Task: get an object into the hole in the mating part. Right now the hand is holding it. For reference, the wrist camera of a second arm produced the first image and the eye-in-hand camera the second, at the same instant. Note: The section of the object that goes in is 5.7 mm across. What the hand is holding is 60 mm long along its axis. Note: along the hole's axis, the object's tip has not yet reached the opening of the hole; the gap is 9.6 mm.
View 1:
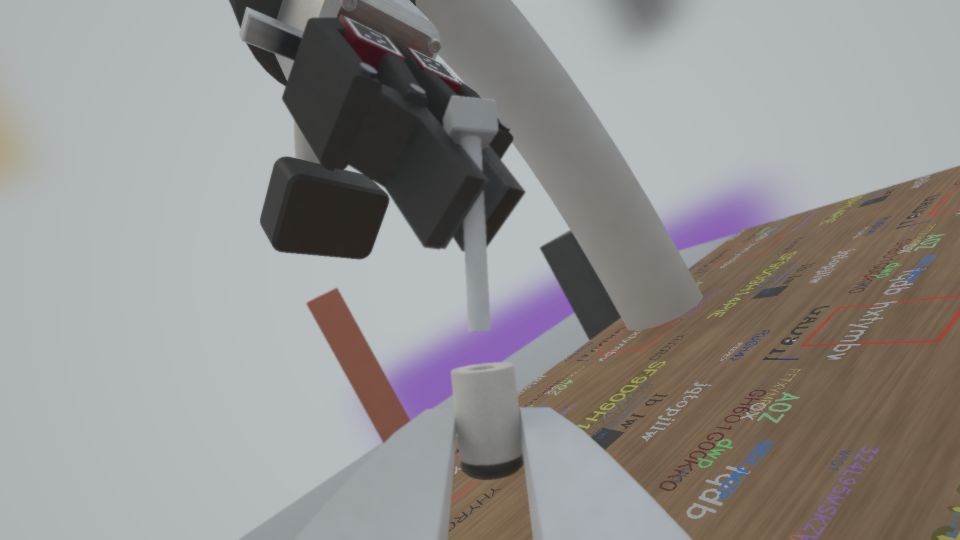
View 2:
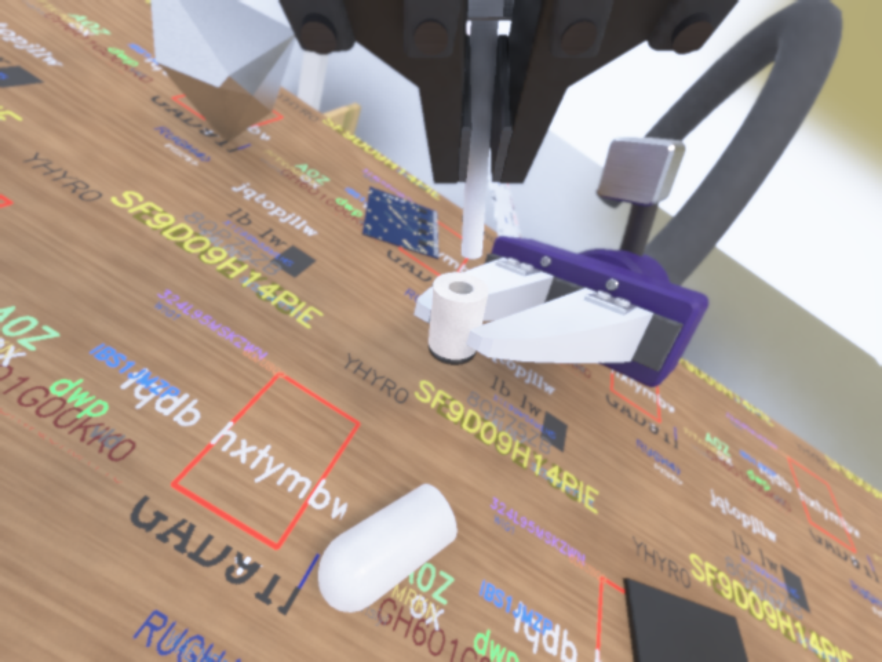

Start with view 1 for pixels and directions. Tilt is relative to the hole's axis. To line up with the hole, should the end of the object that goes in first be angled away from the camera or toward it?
away
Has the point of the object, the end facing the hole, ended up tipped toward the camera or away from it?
Toward the camera
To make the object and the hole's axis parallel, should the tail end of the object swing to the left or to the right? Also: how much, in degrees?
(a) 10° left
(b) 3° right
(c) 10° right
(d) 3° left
d
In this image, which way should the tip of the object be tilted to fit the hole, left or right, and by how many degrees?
Right, 3 degrees
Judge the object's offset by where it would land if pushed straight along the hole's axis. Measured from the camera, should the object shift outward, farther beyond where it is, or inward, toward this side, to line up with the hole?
Outward
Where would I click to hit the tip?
(479, 330)
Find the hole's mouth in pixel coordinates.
(482, 367)
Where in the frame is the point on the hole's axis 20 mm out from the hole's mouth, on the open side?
(474, 290)
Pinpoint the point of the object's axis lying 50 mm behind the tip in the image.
(470, 144)
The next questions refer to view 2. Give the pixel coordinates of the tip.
(471, 253)
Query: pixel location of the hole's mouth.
(460, 286)
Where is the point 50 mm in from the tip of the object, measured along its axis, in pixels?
(484, 27)
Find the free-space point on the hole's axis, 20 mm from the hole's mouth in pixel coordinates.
(470, 221)
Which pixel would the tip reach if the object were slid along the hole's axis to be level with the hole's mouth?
(467, 282)
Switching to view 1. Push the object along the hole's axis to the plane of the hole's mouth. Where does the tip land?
(483, 369)
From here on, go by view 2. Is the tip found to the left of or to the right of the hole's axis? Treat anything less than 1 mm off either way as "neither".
right
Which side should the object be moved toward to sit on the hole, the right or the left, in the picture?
left
